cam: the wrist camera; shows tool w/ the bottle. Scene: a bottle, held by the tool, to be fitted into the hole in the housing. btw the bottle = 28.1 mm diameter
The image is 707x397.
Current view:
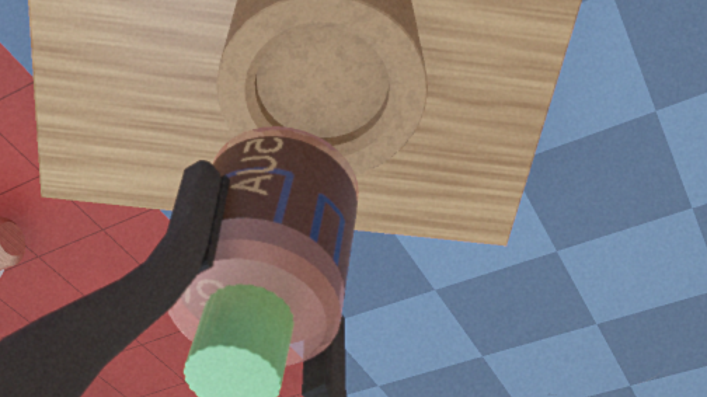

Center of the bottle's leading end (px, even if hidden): x=285, y=182
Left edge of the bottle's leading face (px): x=222, y=174
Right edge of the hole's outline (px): x=389, y=98
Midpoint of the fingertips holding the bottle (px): x=269, y=242
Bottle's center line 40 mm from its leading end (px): x=240, y=347
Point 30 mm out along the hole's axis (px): x=319, y=172
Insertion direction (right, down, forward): [0.00, -0.52, 0.85]
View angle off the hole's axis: 29 degrees
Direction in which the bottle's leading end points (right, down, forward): [0.11, -0.56, 0.82]
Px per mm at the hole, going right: 4.7
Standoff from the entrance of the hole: 26.9 mm
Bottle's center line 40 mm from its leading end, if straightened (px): x=271, y=338
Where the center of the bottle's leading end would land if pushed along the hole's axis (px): x=292, y=111

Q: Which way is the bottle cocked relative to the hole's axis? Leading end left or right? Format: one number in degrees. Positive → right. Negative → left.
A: +6

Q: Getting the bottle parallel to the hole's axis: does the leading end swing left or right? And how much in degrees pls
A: Left, 6 degrees

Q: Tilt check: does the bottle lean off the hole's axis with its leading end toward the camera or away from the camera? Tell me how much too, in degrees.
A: Toward, 4 degrees

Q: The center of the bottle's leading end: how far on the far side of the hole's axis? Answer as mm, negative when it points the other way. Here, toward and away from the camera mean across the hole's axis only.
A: +4.8

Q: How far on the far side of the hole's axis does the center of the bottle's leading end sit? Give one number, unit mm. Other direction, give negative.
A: +4.8

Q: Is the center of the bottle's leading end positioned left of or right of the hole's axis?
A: Left

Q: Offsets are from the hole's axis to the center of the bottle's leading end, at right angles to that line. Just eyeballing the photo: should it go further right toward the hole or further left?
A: It should go further right.
